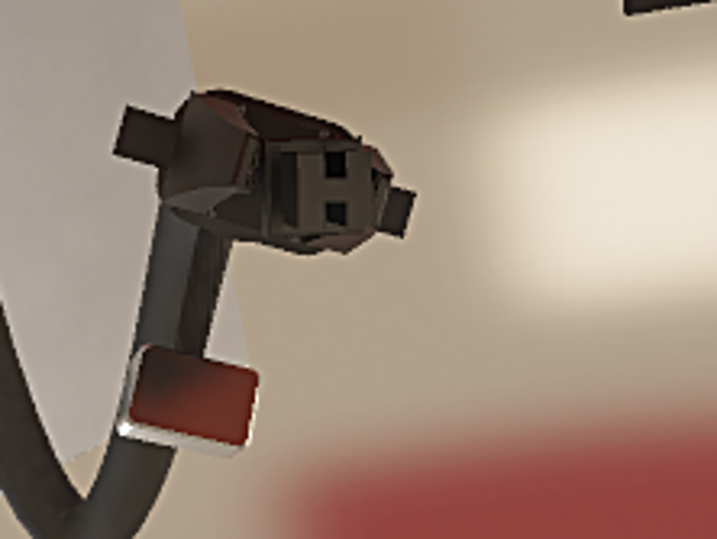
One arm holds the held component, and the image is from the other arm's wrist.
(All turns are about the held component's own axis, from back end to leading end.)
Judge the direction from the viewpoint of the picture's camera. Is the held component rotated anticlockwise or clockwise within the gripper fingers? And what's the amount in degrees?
anticlockwise, 18 degrees
